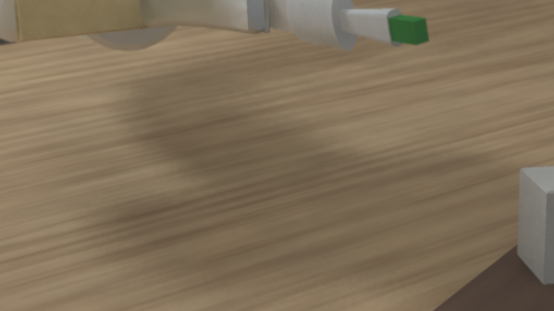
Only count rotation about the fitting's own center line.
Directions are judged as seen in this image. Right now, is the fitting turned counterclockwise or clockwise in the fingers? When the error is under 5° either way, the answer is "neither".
Counterclockwise

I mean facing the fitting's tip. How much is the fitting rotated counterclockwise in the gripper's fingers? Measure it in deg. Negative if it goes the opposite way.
8.1
